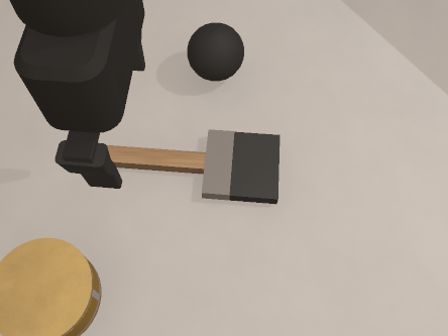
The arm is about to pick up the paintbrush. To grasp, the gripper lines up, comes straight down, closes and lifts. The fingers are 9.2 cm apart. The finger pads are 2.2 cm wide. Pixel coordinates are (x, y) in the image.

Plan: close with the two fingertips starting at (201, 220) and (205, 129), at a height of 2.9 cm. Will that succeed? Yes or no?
No
